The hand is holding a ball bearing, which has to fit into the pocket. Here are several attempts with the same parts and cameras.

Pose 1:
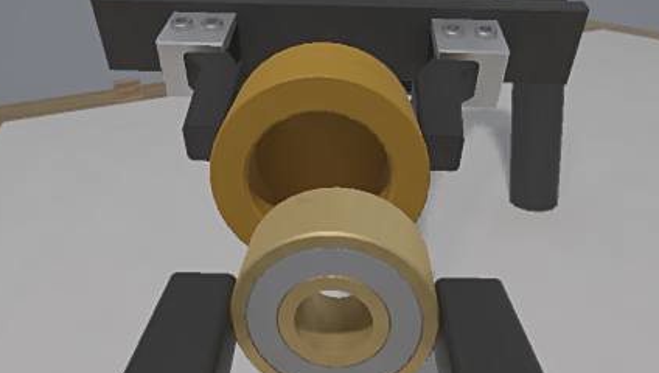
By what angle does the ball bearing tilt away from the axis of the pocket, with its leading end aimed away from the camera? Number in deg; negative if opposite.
0
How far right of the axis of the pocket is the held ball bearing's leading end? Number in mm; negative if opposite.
3.5
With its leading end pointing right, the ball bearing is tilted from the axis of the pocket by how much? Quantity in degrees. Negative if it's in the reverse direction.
3
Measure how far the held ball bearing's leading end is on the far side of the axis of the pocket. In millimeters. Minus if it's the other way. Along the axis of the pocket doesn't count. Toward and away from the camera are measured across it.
0.9
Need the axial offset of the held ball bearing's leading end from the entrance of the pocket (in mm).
24.3 mm

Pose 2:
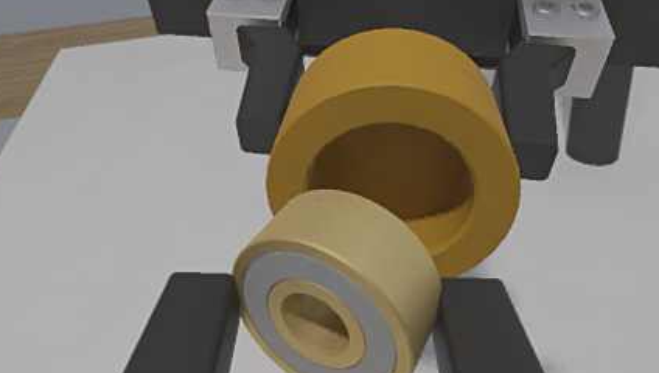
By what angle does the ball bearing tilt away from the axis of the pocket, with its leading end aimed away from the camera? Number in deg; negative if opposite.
0
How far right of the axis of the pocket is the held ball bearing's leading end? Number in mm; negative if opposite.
-4.9
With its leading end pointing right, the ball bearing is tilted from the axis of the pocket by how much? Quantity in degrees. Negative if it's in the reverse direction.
22
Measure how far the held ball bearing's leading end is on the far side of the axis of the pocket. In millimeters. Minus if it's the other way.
2.3
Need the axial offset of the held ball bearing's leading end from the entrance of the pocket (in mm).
14.2 mm

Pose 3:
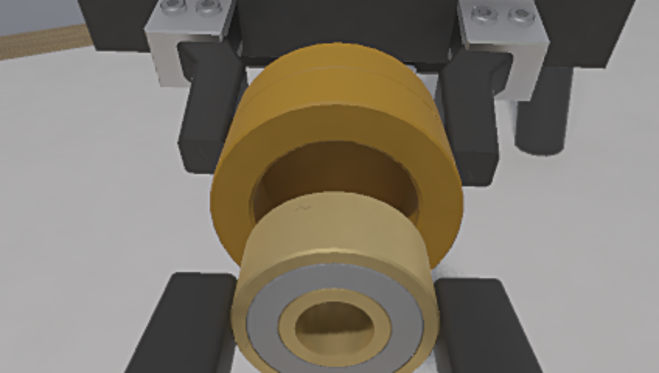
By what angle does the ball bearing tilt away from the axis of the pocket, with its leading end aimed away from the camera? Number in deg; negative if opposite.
0
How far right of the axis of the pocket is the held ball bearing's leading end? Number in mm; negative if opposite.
0.0
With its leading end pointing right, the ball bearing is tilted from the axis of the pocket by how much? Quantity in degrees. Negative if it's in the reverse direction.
0
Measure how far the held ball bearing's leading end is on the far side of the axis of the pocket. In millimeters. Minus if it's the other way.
0.0
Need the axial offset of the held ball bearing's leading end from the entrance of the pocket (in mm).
11.4 mm

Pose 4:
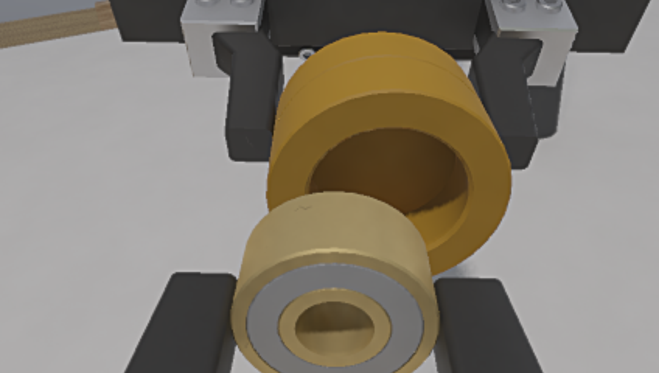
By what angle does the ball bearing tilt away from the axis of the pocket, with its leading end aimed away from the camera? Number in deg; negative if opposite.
2
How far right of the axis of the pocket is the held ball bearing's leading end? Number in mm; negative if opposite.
-9.1
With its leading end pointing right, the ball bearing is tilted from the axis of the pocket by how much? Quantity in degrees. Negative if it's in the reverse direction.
2
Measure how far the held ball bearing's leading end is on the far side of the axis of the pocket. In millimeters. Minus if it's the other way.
-1.0
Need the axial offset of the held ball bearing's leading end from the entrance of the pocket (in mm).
15.0 mm

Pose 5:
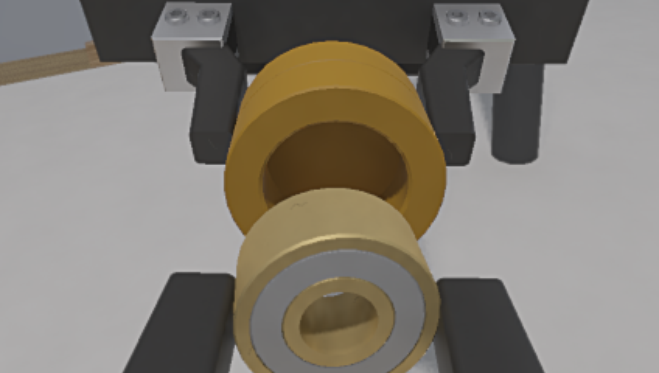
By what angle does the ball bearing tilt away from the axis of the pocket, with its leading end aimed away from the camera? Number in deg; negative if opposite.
4
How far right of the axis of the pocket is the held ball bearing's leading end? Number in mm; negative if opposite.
-1.9
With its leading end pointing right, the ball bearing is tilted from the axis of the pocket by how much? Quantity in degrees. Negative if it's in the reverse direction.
-5
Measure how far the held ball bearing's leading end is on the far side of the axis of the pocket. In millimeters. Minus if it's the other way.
-2.1
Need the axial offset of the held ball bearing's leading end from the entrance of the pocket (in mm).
23.0 mm
